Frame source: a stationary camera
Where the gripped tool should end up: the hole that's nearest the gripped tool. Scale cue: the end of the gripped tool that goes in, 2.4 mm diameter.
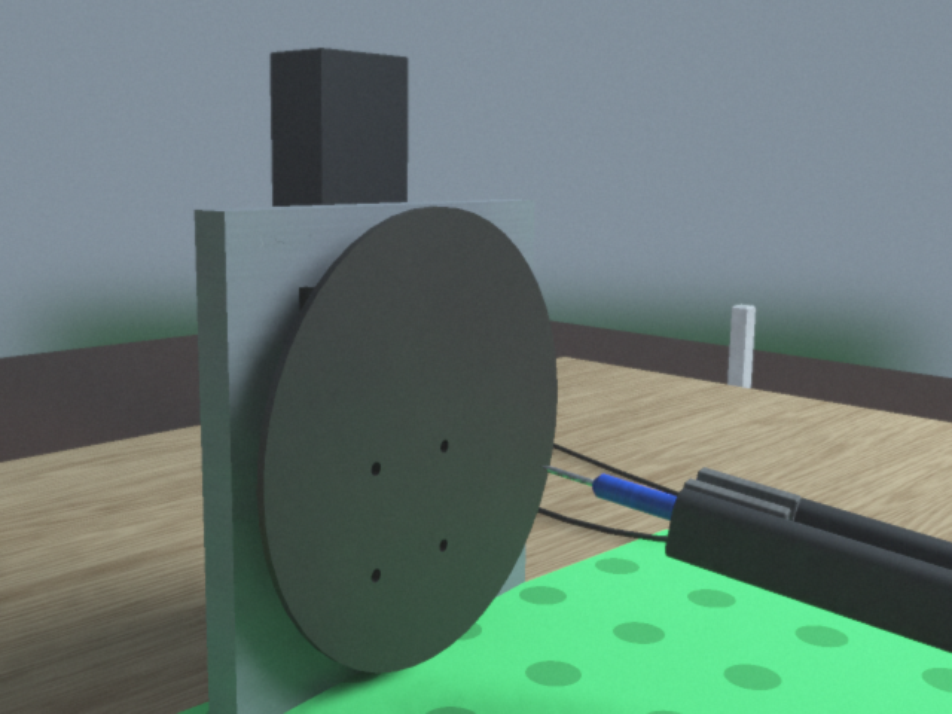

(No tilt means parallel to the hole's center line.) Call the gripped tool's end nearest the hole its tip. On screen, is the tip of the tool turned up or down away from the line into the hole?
up
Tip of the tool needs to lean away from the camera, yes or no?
Yes
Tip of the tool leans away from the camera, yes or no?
No
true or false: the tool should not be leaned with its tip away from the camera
false
